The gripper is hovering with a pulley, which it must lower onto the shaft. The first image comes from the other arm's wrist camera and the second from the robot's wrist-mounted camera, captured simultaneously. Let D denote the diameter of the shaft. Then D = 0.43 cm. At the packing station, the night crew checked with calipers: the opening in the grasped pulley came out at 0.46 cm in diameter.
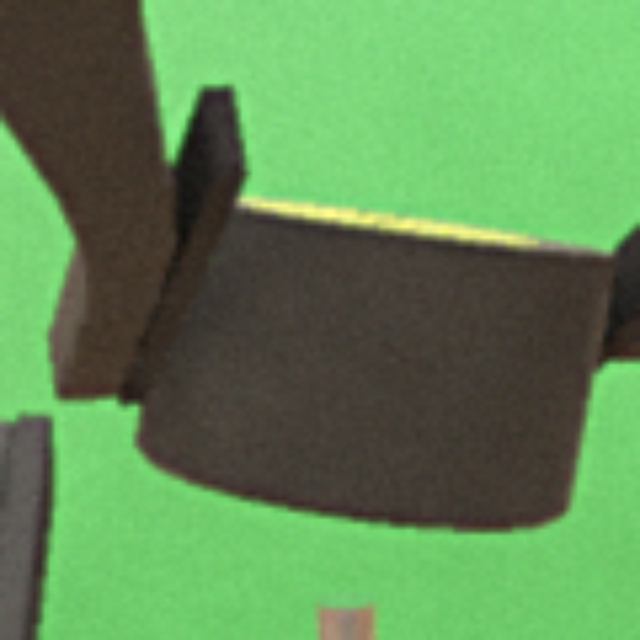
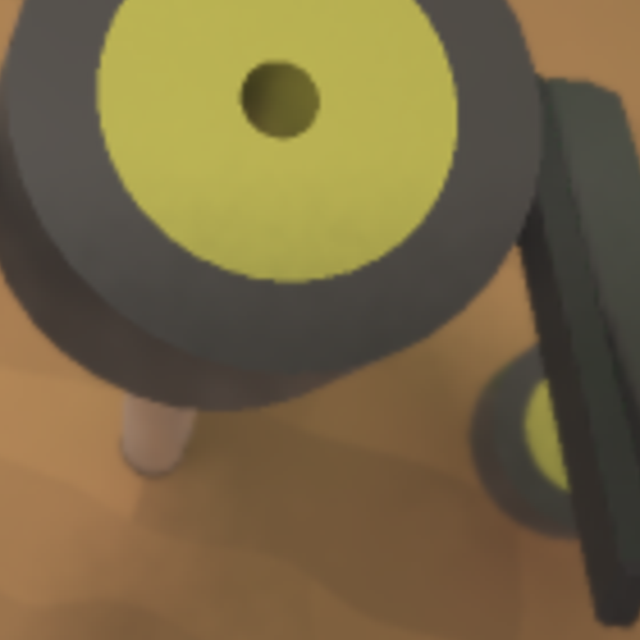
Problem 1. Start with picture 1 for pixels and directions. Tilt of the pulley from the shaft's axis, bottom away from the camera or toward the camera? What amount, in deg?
2.3° toward

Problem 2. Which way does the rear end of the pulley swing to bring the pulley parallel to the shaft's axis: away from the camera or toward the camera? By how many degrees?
2.3° toward

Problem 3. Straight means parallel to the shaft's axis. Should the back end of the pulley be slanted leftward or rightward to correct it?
It should be slanted leftward.

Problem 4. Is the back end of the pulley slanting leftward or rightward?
It slants rightward.

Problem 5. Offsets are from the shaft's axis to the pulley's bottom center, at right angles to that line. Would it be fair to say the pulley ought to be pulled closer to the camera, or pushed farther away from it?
pushed

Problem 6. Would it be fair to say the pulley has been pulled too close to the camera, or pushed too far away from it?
pulled

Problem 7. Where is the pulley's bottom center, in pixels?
(348, 482)

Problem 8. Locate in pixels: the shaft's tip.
(345, 600)

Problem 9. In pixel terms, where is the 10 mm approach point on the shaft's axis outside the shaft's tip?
(343, 464)

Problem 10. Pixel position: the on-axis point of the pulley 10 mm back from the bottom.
(370, 340)

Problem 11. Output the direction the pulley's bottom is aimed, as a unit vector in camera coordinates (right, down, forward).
[-0.13, 0.97, 0.21]

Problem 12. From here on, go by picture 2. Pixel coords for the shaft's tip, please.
(201, 198)

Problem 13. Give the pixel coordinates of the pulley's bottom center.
(207, 180)

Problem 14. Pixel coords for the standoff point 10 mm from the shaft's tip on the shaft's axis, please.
(209, 159)

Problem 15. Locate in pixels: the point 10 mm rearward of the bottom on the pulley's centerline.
(244, 139)

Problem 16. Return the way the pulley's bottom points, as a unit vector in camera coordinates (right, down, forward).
[-0.14, 0.26, 0.96]

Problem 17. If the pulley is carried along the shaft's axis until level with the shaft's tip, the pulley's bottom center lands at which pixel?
(200, 214)

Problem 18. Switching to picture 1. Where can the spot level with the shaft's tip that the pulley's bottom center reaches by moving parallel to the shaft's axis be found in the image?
(350, 605)
